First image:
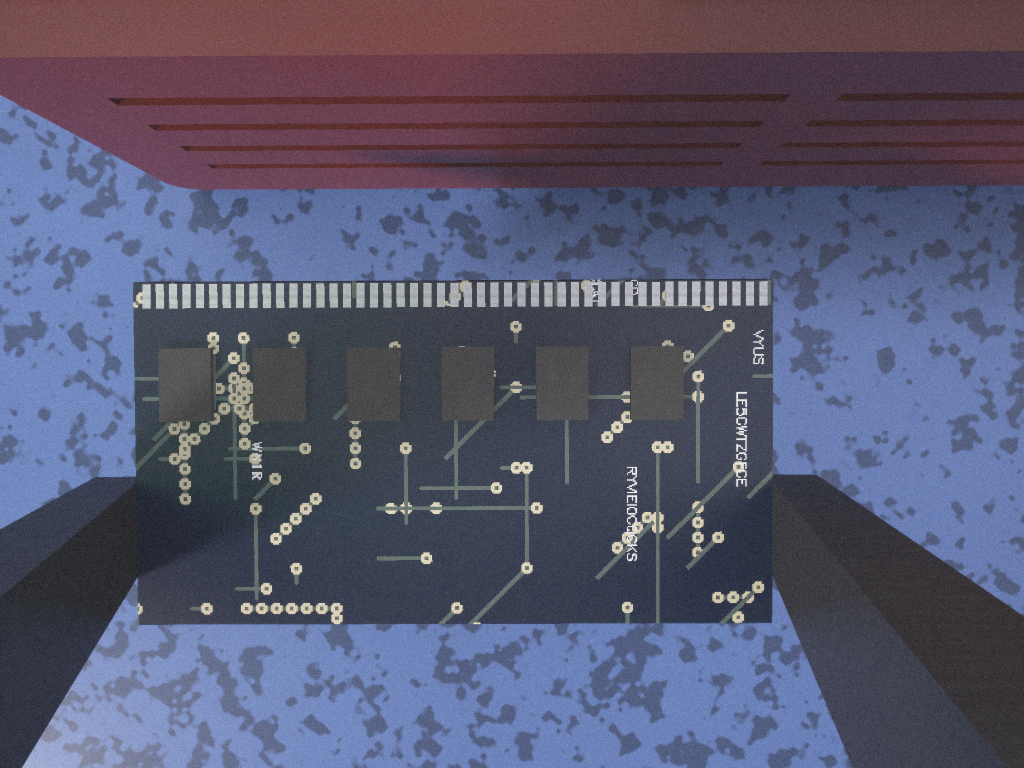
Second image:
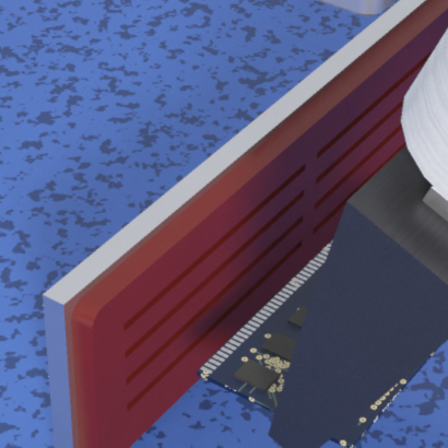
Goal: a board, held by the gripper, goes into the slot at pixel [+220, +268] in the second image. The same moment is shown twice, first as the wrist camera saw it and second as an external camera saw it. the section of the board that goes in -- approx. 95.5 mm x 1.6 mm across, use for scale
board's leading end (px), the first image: x=452, y=280
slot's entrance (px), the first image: x=455, y=125
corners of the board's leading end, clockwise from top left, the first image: x=149, y=281, x=756, y=278, x=753, y=279, x=154, y=282
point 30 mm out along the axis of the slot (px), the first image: x=456, y=315
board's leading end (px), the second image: x=288, y=284
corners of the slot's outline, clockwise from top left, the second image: x=127, y=349, x=301, y=191, x=301, y=197, x=128, y=356
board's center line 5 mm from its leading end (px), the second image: x=301, y=290
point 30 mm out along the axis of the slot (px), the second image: x=300, y=305
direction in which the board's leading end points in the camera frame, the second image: [-0.85, -0.35, 0.39]
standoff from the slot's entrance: 25.2 mm
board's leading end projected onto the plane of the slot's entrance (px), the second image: x=220, y=253
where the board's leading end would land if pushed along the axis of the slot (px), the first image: x=451, y=111
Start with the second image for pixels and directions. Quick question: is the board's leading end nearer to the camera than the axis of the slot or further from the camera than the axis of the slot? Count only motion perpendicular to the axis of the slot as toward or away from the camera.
nearer
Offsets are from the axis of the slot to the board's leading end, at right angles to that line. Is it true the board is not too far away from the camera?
Yes
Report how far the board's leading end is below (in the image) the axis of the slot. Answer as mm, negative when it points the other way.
-4.3
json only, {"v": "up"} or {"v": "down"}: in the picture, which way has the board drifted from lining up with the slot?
{"v": "up"}
